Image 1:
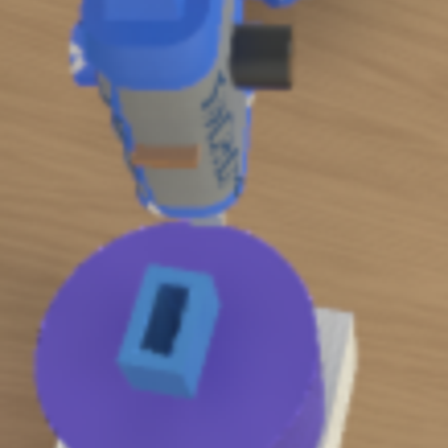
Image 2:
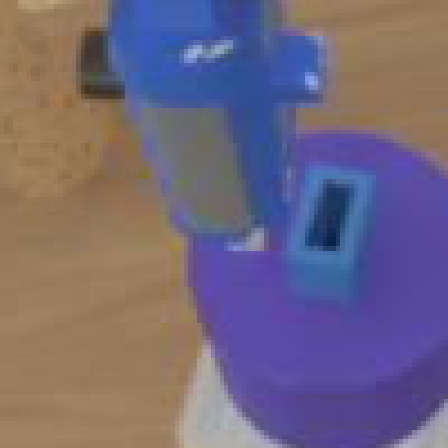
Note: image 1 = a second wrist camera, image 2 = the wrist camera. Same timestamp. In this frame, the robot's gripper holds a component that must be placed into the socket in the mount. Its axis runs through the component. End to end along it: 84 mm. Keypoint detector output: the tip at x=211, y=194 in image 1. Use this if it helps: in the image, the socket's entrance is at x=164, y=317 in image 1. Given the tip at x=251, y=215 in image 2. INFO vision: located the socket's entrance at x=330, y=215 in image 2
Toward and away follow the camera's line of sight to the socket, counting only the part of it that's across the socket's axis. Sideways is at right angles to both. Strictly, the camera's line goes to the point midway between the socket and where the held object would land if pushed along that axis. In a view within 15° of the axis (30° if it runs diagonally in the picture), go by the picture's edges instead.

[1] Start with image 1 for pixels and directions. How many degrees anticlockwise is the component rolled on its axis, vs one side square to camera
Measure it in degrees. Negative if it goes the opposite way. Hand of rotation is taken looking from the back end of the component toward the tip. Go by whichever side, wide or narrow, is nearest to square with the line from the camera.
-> -16.9
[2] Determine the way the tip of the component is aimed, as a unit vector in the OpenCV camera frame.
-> [-0.03, 0.50, 0.86]
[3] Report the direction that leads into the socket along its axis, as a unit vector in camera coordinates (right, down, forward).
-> [-0.02, 0.50, 0.87]
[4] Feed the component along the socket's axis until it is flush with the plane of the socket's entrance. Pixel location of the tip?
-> x=227, y=253
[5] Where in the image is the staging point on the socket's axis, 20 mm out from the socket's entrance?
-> x=144, y=270
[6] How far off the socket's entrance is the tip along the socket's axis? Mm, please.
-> 23 mm
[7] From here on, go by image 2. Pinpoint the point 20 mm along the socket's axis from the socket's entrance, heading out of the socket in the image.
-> x=323, y=155
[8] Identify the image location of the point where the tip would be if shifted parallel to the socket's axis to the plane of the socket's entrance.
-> x=265, y=280
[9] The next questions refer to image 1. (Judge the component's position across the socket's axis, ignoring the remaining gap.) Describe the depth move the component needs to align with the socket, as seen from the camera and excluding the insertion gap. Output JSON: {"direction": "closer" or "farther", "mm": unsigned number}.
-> {"direction": "closer", "mm": 8}
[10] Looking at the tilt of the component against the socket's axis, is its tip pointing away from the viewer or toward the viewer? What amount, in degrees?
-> 0.1° toward
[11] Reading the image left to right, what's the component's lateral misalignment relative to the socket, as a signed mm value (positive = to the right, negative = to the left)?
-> +14 mm
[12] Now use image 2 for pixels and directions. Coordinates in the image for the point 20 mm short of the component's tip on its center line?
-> x=233, y=146
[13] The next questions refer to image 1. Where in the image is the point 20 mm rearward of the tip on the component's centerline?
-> x=195, y=130
